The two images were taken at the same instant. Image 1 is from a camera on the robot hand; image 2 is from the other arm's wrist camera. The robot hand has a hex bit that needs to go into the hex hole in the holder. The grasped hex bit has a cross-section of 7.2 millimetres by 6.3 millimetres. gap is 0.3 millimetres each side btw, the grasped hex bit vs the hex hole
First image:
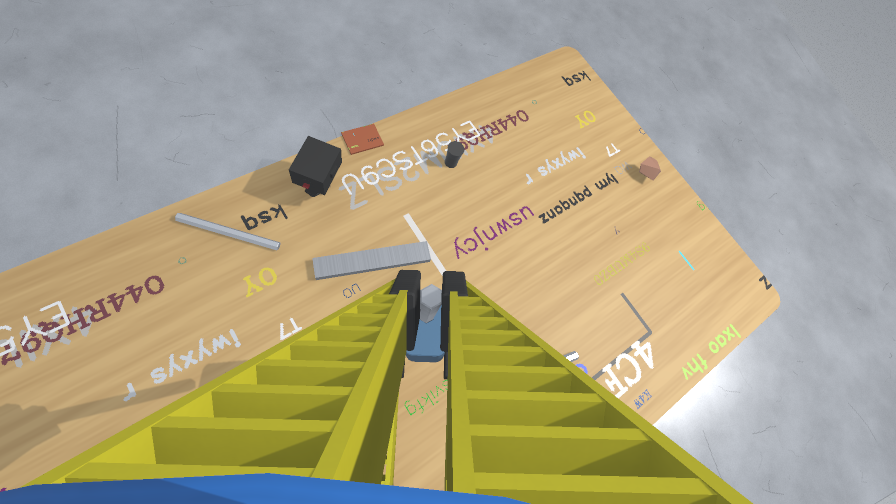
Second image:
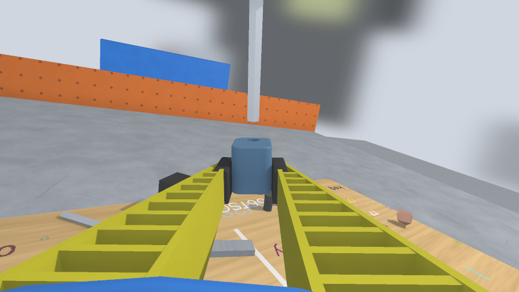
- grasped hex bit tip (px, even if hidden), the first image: (426, 315)
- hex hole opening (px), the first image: (426, 315)
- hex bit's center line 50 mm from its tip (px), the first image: (428, 305)
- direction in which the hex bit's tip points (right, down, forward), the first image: [-0.07, 0.21, 0.97]
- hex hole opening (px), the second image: (253, 140)
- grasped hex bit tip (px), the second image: (253, 120)
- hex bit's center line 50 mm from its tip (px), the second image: (255, 18)
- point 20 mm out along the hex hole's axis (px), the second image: (253, 104)
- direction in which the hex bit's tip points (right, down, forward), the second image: [-0.04, 0.93, 0.36]
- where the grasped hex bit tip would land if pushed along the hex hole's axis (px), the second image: (253, 140)
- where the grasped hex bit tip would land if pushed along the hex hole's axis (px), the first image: (426, 320)

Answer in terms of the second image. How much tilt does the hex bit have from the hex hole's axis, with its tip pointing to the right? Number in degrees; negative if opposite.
-1

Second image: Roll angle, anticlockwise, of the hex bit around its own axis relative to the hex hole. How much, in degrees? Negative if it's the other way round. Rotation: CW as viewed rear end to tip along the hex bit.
1

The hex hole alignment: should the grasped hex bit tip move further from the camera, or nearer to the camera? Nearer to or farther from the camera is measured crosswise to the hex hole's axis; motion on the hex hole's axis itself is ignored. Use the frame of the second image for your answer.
further

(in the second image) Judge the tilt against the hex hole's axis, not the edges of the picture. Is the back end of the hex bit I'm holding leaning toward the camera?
Yes.

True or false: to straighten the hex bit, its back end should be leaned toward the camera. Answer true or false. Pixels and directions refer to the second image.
false

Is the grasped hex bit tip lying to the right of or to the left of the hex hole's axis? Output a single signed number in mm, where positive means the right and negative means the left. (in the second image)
-0.1
